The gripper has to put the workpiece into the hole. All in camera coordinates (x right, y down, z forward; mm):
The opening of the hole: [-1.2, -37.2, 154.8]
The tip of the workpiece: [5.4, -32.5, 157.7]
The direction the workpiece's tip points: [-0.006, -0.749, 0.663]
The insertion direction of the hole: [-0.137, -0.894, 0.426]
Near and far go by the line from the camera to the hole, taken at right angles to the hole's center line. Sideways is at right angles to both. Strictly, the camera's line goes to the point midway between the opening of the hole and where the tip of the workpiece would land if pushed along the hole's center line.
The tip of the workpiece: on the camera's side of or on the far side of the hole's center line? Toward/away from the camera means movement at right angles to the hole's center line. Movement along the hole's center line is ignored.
Far side

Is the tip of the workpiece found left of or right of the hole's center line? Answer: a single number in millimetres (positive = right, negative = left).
5

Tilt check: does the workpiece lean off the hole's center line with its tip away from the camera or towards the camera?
Away

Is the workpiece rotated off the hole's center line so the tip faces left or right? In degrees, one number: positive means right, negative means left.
5
